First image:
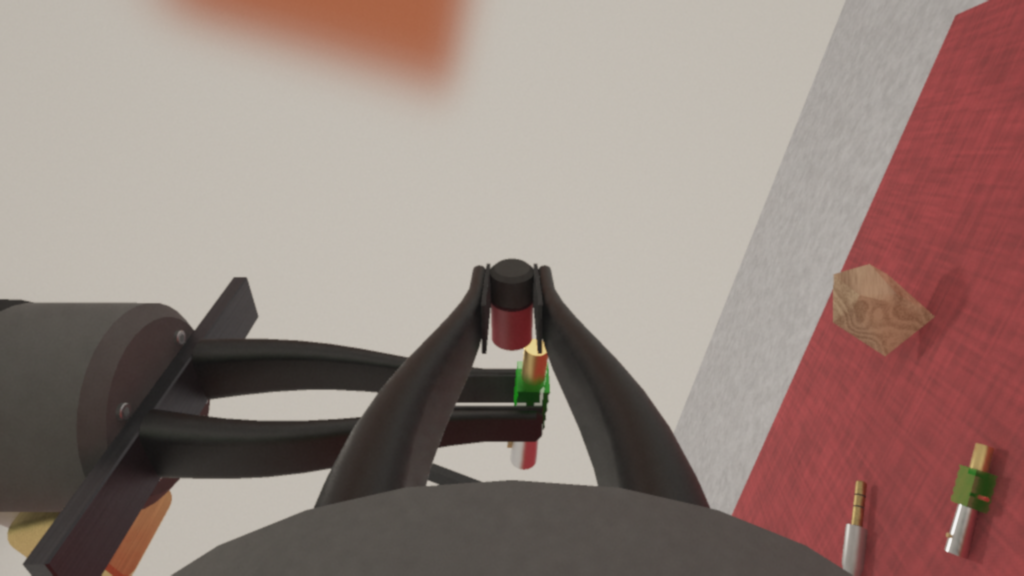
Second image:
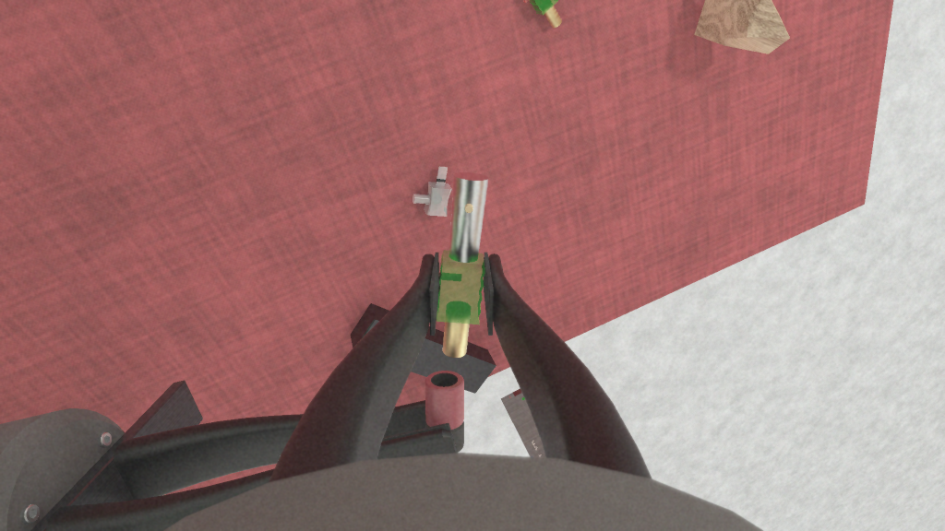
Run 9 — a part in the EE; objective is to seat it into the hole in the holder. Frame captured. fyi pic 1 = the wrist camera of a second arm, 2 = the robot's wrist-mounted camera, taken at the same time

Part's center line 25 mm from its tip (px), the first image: (530, 402)
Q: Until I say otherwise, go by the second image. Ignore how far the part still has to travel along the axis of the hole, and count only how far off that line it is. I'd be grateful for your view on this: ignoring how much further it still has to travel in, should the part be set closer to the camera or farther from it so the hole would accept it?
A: closer
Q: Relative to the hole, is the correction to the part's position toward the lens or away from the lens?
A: Toward the lens
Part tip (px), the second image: (454, 351)
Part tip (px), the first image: (536, 347)
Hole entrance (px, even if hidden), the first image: (512, 338)
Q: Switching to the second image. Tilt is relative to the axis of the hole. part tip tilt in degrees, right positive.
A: -5
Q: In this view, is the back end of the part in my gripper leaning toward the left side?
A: No
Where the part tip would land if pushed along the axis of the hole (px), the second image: (454, 367)
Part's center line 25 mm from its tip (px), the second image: (461, 278)
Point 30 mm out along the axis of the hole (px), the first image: (512, 413)
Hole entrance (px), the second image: (444, 379)
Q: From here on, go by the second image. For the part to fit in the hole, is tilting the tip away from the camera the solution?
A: No
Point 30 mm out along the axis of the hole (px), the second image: (443, 286)
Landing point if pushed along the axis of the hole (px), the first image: (537, 332)
